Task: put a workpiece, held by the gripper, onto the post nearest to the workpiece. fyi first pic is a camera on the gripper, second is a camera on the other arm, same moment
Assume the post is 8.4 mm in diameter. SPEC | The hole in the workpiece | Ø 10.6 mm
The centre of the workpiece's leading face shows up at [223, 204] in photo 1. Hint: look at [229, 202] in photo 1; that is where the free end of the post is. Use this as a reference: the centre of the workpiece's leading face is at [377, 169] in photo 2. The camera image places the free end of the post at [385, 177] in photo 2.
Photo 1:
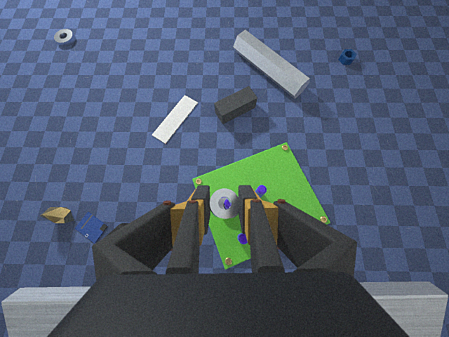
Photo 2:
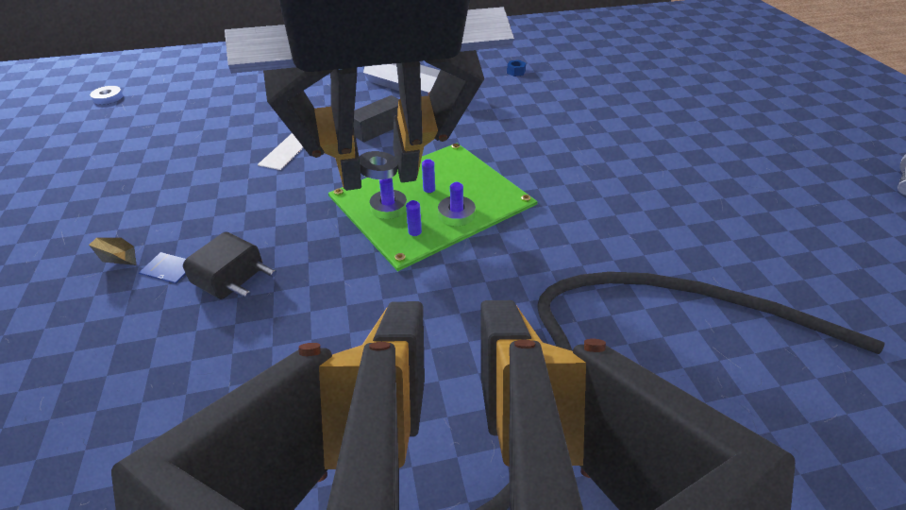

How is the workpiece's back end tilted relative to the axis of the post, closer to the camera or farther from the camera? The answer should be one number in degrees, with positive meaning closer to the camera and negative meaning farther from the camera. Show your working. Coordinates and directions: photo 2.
Lower end at [377, 169]
10 mm back along its center line: [378, 155]
If it were straight, that would be at [375, 155]
The difference has a component of 0.5 px farther from the camera
At about 0.9 px/mm, that's 0.5 / 0.9 = 0.6 mm
Its back end leans asin(0.6 / 10) = 3° that way, so its lower end points closer to the camera
So: -3
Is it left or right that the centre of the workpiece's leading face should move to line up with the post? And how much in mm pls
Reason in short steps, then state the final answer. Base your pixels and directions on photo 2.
Lower end at [377, 169], post at [385, 177]
Gap along the axis ≈ 8.3 mm
Pushed straight on, it lands at [379, 180]
Its miss has a component of 6.8 px left
Scale that way ≈ 1.61 px/mm
Offset = 6.8 / 1.61 = 4.2 mm
So: right, 4.2 mm
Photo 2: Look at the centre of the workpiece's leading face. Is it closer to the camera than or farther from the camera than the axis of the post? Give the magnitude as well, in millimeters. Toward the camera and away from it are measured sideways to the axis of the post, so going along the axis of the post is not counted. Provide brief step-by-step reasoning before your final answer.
Lower end at [377, 169], post at [385, 177]
Gap along the axis ≈ 8.3 mm
Pushed straight on, it lands at [379, 180]
Its miss has a component of 2.3 px closer to the camera
Scale that way ≈ 0.92 px/mm
Offset = 2.3 / 0.92 = 2.5 mm
So: closer, 2.5 mm
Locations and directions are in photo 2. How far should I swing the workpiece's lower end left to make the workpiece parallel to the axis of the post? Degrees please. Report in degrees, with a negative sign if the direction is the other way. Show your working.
Lower end at [377, 169]
10 mm back along its center line: [378, 155]
If it were straight, that would be at [375, 155]
The difference has a component of 2.7 px right
At about 1.68 px/mm, that's 2.7 / 1.68 = 1.6 mm
Its back end leans asin(1.6 / 10) = 9° that way, so its lower end points left
So: -9
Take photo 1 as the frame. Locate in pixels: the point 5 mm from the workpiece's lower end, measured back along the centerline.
[224, 203]
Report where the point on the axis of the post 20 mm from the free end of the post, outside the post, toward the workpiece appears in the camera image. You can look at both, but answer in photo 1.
[229, 199]
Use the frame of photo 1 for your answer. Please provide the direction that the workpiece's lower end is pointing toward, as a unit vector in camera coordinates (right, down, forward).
[-0.15, 0.33, 0.93]
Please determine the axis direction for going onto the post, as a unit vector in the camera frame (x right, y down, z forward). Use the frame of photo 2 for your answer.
[0.01, 0.73, 0.68]
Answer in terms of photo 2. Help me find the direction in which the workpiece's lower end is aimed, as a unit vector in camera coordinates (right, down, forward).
[-0.14, 0.78, 0.61]
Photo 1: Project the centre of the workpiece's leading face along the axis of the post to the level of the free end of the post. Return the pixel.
[223, 205]
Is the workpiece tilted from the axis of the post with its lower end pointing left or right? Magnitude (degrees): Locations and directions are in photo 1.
left, 9 degrees
